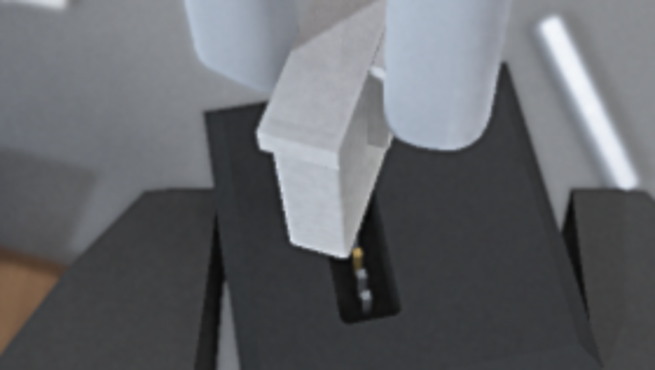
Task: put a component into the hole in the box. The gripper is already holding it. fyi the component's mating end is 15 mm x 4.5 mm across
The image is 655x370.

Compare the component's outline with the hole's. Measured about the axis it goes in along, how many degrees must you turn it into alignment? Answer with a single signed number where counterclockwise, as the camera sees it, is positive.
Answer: +28.6 degrees
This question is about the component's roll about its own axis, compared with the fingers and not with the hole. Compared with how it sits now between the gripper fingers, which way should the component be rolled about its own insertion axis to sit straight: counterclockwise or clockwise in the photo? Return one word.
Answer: clockwise
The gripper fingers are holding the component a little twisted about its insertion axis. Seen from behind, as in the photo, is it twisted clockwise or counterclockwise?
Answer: Counterclockwise
